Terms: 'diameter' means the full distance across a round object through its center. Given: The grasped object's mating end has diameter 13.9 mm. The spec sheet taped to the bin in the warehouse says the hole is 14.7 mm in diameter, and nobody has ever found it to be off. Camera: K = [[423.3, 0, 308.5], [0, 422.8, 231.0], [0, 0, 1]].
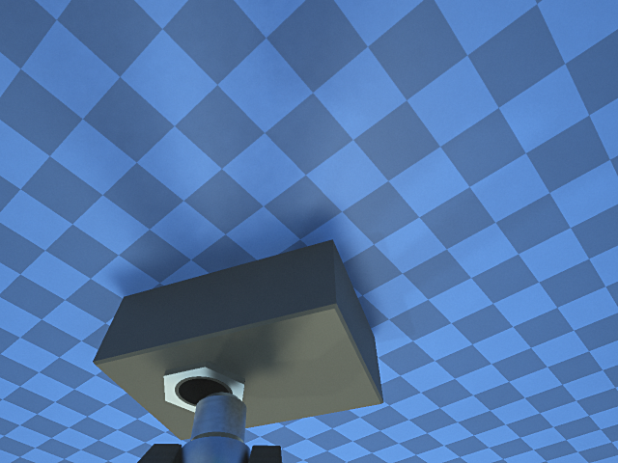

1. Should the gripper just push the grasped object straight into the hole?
Not yet. Swing the grasped object's back end 3° left, pivoting on its tip. Move the grasped object 5.6 mm left and 3.4 mm farther from the camera. Then slide it straight in.
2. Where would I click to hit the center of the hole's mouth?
[204, 392]
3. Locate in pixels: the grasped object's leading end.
[222, 401]
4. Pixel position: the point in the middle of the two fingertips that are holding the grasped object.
[216, 462]
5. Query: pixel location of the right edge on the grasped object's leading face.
[239, 403]
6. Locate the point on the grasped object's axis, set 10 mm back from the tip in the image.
[218, 437]
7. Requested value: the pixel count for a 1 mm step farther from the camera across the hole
1.9
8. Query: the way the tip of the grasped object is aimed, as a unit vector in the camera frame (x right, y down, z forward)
[-0.05, -0.63, 0.78]
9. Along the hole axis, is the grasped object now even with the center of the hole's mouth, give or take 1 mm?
No
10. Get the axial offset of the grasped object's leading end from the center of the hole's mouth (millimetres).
3.8
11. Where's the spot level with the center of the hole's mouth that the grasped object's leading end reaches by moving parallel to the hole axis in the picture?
[224, 389]
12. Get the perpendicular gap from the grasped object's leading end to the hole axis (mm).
6.5
